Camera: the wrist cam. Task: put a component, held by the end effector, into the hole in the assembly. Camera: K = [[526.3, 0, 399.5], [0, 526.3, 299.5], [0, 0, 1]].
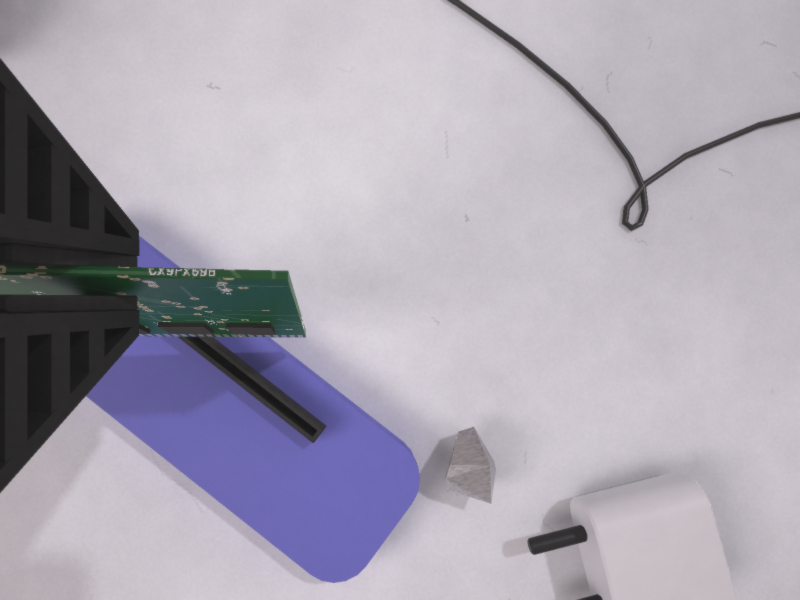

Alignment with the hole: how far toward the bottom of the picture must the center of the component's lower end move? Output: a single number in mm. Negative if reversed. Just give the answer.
6.7
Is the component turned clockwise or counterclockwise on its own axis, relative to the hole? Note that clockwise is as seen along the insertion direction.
Counterclockwise
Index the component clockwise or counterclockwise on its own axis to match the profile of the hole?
Clockwise
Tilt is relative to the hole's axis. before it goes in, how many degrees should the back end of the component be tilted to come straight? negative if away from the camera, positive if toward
-4°
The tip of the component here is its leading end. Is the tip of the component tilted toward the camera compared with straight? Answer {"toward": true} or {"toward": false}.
{"toward": false}
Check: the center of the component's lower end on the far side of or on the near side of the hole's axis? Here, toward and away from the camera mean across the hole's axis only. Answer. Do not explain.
Far side
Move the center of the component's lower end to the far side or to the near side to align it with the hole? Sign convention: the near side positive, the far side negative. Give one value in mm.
8.3
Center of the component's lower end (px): (181, 333)
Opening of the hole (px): (222, 361)
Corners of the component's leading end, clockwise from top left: (53, 329), (302, 331), (301, 337), (52, 335)
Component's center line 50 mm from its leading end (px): (91, 280)
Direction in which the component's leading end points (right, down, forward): [-0.12, 0.23, 0.97]
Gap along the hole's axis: 8.5 mm
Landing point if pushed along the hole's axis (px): (193, 334)
